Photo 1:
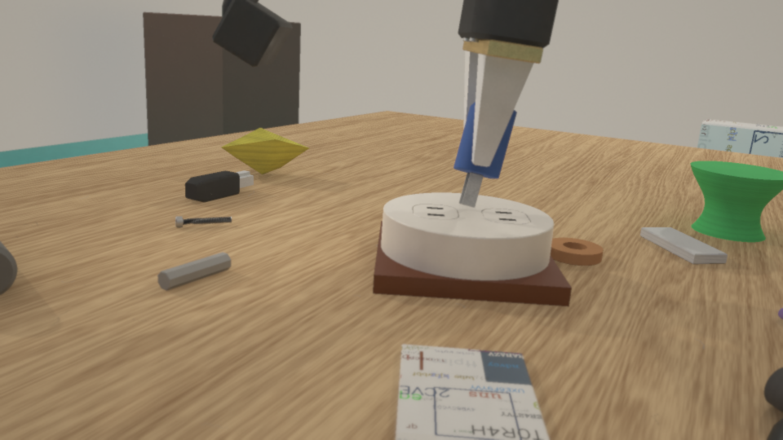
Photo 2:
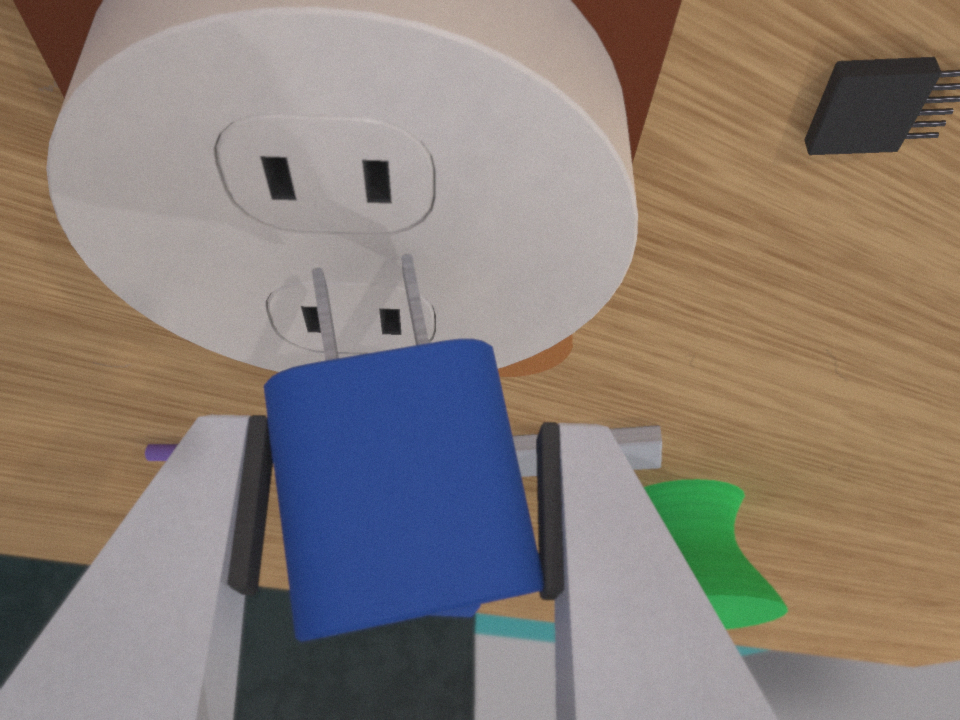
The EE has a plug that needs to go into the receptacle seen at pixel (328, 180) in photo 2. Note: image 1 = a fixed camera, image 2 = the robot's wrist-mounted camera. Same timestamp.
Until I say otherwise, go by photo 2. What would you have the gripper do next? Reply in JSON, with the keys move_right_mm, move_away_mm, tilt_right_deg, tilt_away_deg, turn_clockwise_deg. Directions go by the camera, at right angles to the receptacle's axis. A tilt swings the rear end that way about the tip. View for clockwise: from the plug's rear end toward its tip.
{"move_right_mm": -6.0, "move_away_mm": -14.3, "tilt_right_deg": -14, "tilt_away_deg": -9, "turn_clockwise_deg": 0}
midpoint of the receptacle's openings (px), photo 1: (435, 211)
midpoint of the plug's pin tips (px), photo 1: (466, 205)
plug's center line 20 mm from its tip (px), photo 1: (477, 166)
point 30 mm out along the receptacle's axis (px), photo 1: (440, 150)
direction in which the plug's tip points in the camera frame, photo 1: [-0.26, 0.96, 0.06]
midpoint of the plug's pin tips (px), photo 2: (363, 269)
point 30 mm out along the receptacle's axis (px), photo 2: (302, 385)
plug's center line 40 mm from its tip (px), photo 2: (411, 546)
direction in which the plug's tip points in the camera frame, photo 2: [-0.20, -0.94, 0.29]
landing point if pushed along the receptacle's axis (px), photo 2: (364, 252)
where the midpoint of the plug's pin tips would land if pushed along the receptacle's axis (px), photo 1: (465, 211)
